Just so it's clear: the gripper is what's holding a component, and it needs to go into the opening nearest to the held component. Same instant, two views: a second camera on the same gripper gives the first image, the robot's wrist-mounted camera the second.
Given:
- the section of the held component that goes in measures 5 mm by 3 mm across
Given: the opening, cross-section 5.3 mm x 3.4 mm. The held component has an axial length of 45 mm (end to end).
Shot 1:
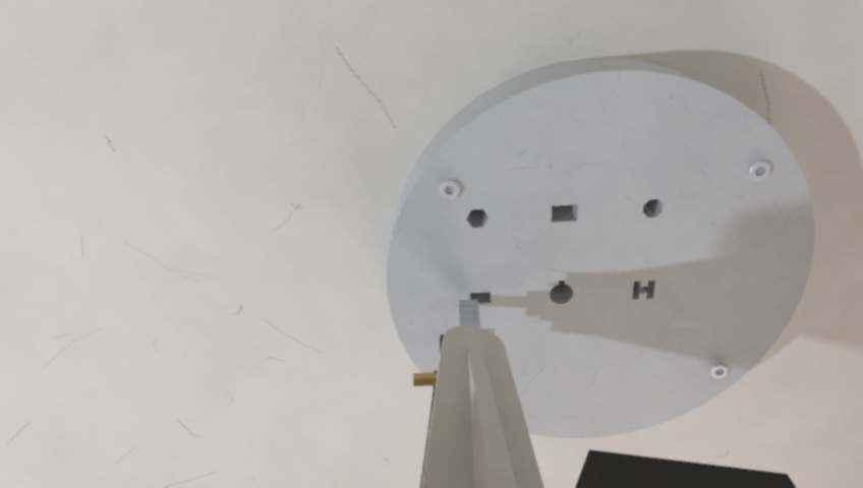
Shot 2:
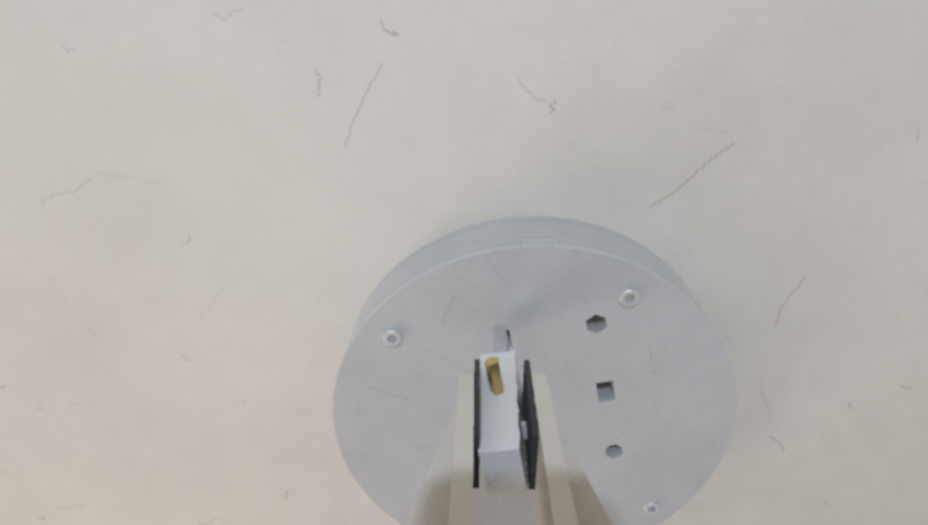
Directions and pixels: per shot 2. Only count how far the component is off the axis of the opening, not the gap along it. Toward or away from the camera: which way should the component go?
Away from the camera

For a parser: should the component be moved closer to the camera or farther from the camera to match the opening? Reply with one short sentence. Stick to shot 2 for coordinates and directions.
It should be moved farther from the camera.

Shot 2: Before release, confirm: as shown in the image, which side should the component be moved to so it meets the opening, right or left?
Right

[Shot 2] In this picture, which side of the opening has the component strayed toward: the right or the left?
It has strayed toward the left.

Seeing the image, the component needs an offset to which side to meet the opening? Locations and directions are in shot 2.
The right

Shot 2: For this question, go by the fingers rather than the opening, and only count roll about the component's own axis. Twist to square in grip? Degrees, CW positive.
+10.5°
